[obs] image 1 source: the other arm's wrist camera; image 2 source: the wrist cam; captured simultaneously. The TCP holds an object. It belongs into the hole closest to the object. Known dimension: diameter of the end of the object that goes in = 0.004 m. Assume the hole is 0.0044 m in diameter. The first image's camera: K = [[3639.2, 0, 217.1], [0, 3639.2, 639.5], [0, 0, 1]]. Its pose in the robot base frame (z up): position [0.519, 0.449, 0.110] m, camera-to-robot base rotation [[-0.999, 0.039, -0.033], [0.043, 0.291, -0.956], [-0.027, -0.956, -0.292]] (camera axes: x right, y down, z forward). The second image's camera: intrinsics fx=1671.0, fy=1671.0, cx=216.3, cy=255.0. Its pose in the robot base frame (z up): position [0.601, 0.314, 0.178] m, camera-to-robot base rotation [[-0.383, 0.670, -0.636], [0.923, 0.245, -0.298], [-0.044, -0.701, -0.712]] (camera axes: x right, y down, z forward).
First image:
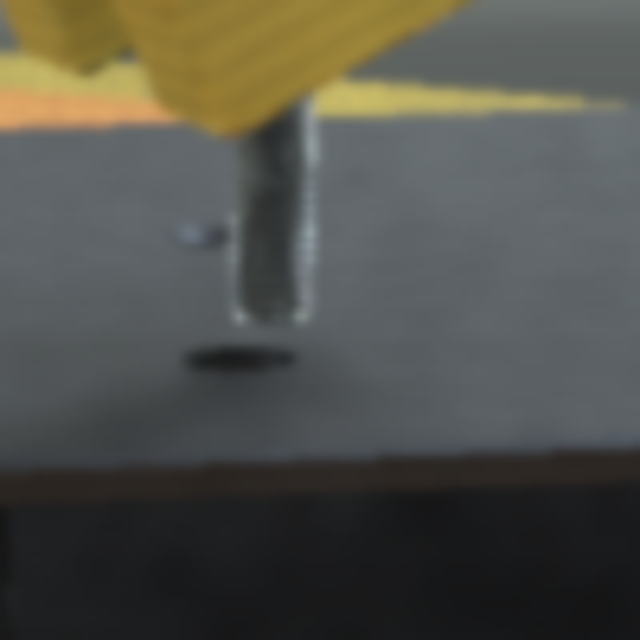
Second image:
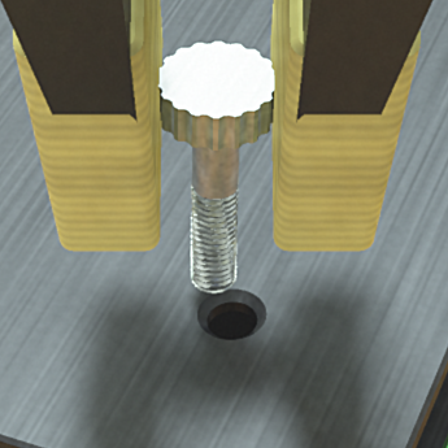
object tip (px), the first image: (270, 313)
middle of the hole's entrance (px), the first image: (236, 359)
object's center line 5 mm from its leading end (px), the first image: (273, 215)
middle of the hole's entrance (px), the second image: (231, 314)
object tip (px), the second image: (213, 278)
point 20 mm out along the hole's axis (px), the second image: (222, 141)
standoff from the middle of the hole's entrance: 1.7 mm
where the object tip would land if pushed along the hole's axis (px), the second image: (214, 292)
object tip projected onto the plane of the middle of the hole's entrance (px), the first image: (271, 347)
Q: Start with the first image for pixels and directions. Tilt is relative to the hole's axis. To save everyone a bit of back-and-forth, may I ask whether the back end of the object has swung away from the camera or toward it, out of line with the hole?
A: Toward
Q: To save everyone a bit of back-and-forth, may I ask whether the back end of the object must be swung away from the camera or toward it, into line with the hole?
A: Away
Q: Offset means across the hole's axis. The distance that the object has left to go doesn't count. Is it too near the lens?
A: No
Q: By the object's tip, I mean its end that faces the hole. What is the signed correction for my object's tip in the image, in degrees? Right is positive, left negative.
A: 3.0°
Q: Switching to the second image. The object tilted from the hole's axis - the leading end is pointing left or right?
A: left
